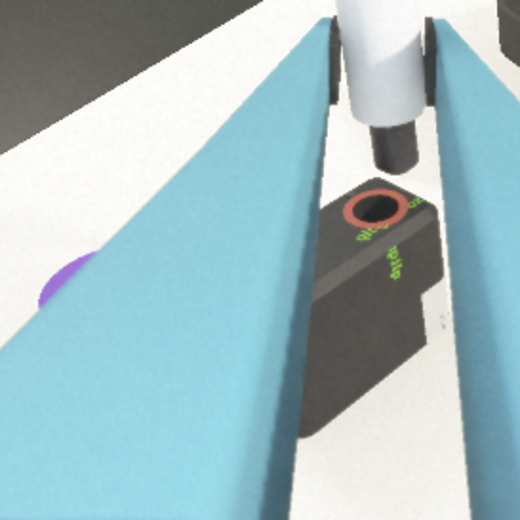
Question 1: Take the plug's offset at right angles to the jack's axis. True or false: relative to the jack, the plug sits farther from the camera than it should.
True
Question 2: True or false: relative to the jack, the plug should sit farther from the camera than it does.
False
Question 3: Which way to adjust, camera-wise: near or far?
Near.
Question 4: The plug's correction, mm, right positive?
-6 mm
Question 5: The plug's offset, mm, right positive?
6 mm
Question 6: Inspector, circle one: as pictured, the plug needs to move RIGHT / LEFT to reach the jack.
Left
